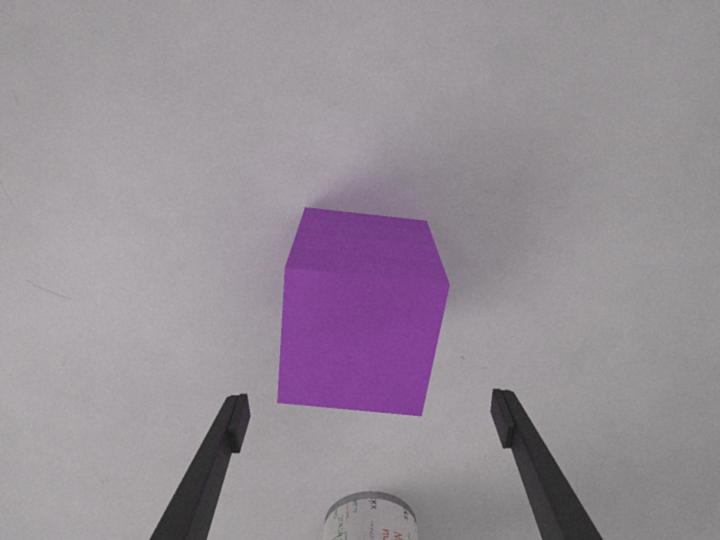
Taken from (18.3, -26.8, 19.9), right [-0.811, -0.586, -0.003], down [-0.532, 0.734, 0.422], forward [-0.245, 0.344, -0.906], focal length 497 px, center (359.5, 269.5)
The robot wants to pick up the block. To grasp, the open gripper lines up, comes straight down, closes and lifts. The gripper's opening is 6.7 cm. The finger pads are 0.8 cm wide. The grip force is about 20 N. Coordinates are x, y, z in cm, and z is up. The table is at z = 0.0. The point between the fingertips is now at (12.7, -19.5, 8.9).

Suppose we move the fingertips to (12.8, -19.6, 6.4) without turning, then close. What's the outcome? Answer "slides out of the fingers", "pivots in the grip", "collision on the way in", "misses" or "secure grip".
misses
